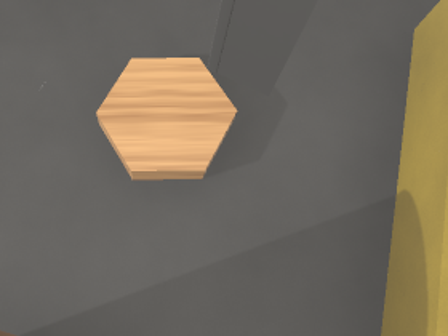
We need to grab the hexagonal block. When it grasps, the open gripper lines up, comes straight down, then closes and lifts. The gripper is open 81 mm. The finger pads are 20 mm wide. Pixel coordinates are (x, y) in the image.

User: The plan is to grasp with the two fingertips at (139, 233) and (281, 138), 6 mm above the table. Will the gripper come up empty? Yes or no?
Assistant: Yes
